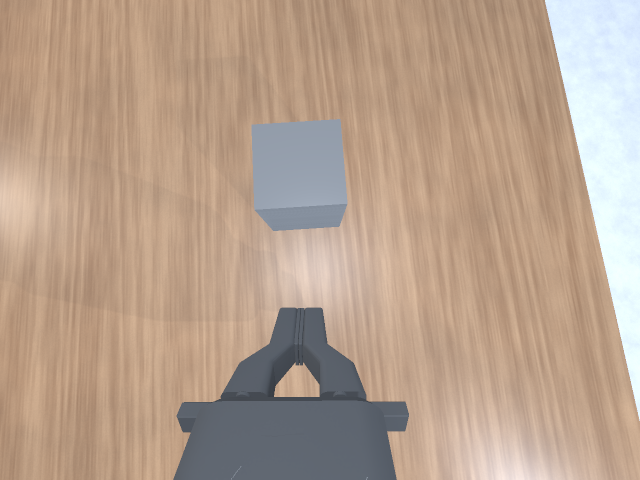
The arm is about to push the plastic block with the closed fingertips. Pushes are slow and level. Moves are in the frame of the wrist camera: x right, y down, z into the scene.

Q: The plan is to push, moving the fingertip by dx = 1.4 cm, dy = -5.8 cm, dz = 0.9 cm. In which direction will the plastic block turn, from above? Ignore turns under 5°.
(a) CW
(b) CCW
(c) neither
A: b

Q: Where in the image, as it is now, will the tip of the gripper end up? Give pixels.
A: [326, 213]

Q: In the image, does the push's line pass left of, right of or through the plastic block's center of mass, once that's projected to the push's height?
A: Right of it

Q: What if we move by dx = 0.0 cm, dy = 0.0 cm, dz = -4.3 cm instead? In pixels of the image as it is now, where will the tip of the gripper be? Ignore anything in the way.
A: [294, 347]
